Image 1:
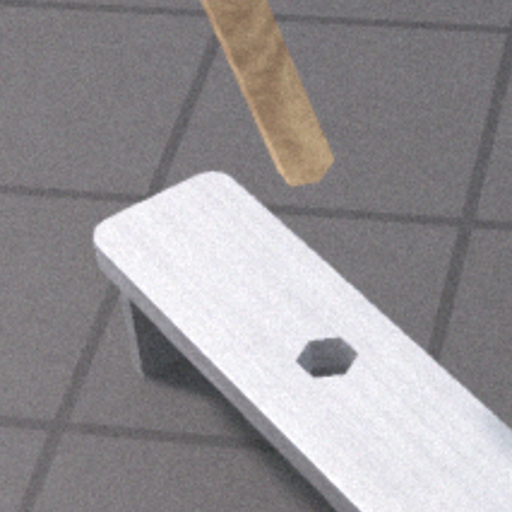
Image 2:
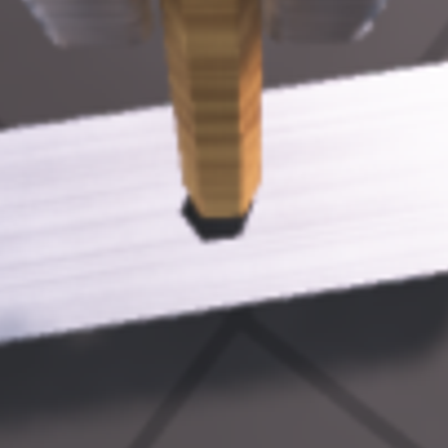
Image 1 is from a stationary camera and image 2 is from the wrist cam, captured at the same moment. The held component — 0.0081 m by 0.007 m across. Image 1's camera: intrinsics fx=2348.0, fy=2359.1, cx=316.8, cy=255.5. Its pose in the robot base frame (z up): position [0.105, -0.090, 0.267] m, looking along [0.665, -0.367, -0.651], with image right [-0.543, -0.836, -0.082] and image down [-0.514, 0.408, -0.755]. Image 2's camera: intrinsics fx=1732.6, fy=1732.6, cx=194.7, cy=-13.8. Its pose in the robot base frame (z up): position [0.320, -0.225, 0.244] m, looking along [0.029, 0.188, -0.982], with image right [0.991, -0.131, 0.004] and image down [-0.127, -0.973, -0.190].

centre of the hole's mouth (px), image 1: (327, 357)
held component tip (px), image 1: (306, 166)
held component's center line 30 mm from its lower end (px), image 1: (238, 11)
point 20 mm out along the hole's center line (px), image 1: (315, 254)
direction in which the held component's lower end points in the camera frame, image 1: [0.29, 0.63, 0.72]
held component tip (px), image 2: (222, 184)
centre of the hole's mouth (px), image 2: (217, 207)
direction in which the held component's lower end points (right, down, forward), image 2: [0.03, 0.43, 0.90]
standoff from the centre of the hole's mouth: 35.9 mm
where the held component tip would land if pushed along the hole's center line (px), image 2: (216, 207)
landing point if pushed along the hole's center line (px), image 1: (327, 357)
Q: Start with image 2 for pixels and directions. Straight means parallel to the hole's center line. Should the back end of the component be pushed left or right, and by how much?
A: Right, 2.1°
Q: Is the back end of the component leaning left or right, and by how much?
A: Left, 2.1°
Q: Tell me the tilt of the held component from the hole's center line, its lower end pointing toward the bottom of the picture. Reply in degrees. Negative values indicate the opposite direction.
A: 14.3
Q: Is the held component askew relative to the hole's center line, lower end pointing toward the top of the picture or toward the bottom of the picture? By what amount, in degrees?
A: down, 14.3 degrees
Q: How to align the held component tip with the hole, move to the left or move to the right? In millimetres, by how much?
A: right, 0.1 mm
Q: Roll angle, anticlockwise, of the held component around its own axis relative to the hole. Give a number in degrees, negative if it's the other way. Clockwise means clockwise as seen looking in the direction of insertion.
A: -7.8
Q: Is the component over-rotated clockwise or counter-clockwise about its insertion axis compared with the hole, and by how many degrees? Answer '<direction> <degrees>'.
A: clockwise 7.8
